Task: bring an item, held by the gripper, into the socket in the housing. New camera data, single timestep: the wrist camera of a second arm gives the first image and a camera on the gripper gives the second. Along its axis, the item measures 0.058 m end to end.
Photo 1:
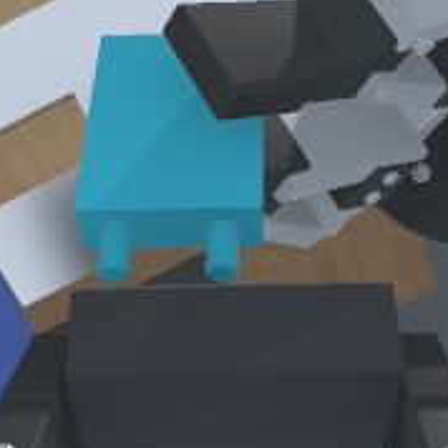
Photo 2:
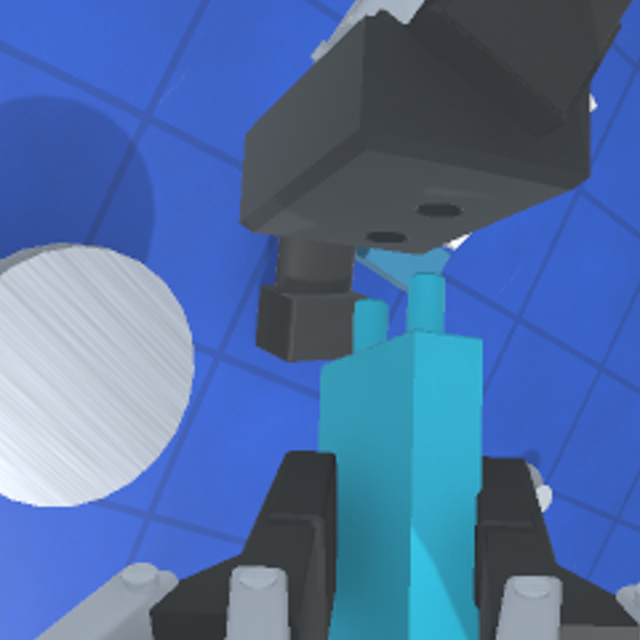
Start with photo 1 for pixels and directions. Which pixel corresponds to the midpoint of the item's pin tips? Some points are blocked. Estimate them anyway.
[166, 274]
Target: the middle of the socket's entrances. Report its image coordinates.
[196, 320]
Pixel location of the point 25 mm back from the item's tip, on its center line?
[174, 167]
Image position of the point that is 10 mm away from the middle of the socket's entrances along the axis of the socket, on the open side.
[195, 272]
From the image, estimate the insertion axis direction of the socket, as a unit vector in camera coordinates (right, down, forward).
[0.05, 0.87, -0.49]
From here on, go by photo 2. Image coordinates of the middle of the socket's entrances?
[411, 224]
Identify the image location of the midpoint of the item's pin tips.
[397, 289]
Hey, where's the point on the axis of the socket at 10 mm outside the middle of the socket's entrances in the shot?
[409, 286]
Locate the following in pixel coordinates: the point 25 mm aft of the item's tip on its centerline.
[394, 445]
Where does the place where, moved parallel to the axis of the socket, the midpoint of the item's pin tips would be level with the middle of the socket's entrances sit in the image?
[399, 231]
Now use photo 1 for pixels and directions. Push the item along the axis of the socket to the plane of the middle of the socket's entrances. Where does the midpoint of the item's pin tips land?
[166, 320]
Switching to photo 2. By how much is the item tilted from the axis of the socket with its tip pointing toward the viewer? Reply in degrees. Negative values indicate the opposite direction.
-3
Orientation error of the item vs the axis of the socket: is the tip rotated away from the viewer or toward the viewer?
away
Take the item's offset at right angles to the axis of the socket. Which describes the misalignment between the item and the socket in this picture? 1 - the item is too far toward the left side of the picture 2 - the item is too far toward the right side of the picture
1
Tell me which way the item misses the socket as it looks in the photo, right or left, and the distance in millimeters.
Left, 2 millimeters
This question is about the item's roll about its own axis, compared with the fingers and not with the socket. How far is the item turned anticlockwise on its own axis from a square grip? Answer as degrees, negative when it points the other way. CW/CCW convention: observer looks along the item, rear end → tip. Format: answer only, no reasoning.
-29
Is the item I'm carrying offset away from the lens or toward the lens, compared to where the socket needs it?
It's offset away from the lens.
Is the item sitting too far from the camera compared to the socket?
Yes
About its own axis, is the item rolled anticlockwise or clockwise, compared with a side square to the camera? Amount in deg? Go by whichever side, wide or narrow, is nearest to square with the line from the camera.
clockwise, 28°
